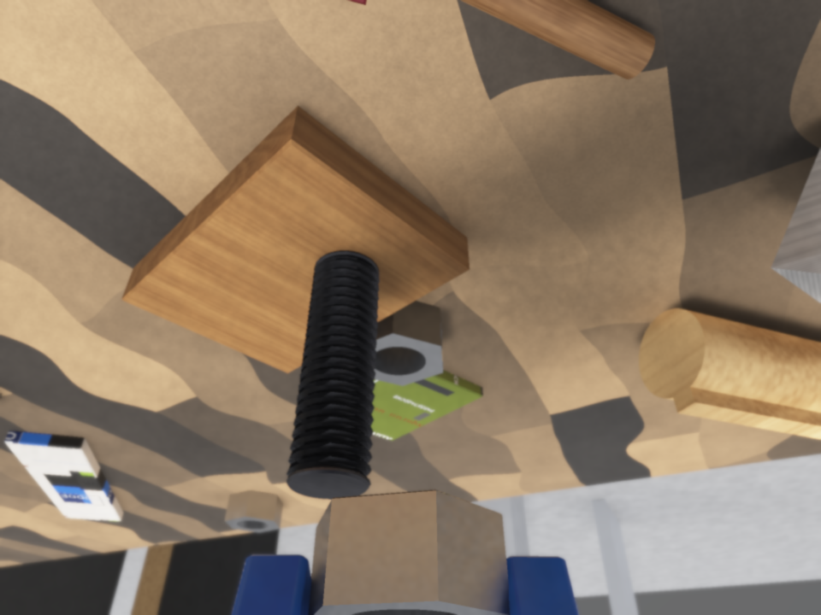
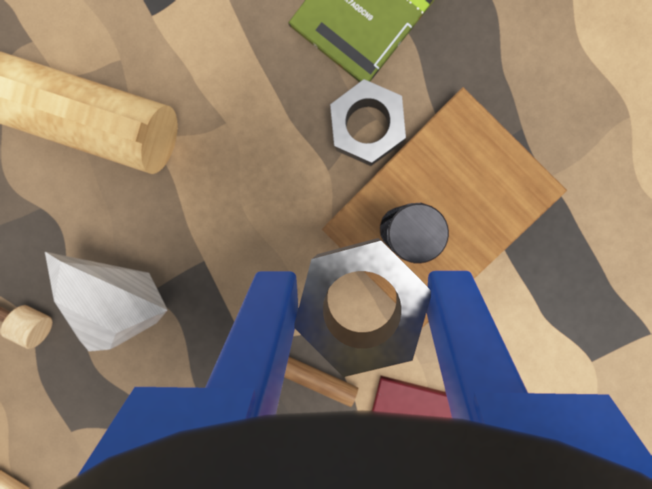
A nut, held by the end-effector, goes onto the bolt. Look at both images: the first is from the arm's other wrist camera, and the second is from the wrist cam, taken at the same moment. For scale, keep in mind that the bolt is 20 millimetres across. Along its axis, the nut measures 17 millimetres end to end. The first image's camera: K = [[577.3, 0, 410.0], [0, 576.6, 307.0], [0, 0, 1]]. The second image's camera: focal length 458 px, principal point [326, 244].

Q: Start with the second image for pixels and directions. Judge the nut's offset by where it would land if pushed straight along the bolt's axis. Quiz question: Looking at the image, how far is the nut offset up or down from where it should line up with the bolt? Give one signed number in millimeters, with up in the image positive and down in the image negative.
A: -18.7 mm
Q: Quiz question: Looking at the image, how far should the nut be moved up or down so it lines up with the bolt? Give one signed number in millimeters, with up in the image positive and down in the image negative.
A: +18.7 mm
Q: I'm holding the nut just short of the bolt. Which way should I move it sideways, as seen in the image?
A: Right.
